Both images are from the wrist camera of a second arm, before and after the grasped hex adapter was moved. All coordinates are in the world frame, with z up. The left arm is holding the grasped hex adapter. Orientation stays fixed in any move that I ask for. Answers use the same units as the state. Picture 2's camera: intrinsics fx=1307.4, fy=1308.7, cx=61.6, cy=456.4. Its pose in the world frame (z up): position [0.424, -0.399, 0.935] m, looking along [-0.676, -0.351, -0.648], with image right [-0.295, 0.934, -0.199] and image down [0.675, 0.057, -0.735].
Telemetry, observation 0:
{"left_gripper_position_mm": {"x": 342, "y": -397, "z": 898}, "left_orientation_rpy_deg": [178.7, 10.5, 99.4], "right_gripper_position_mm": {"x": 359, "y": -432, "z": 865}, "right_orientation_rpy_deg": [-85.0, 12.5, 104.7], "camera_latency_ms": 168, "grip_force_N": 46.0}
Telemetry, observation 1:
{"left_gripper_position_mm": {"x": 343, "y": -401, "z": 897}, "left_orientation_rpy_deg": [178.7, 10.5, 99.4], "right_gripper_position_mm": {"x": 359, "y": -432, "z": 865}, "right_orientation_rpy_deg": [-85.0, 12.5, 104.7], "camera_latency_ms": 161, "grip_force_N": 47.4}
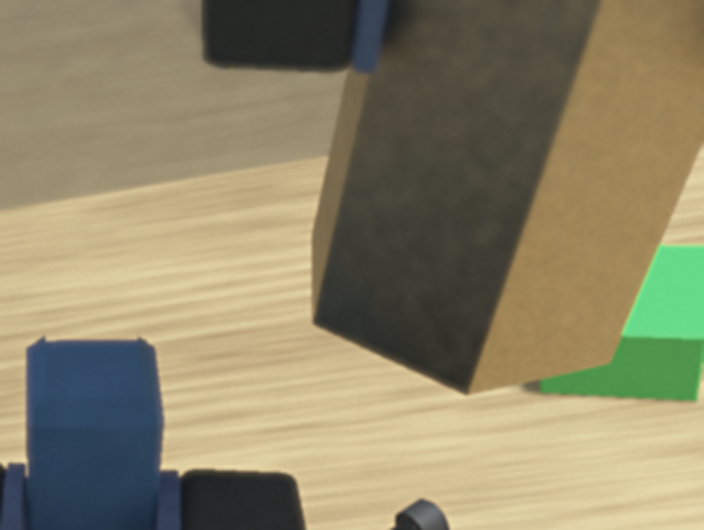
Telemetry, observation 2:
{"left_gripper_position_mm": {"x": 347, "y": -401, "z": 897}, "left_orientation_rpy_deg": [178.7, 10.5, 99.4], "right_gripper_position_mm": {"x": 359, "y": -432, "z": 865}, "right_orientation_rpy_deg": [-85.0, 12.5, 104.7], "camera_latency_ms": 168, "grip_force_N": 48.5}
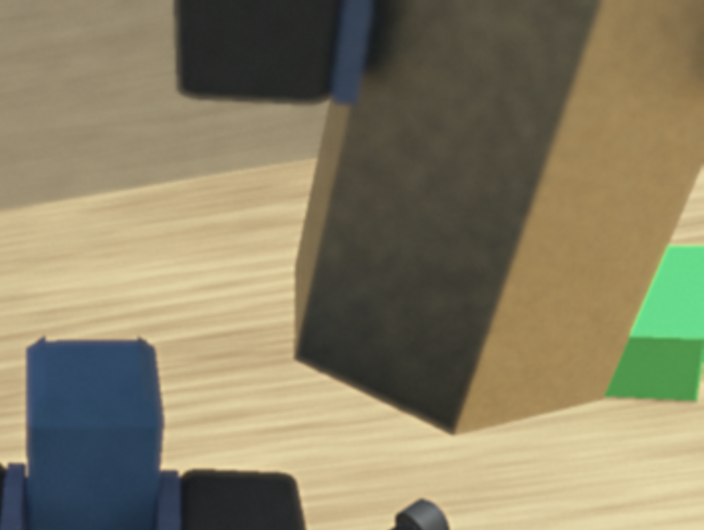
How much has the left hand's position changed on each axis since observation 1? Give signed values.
{"x": 4, "y": 0, "z": 0}
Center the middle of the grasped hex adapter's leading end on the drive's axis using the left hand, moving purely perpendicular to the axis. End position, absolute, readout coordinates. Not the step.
{"x": 356, "y": -423, "z": 902}
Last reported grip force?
48.5 N
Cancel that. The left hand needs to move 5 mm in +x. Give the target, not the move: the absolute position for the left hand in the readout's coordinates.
{"x": 352, "y": -401, "z": 897}
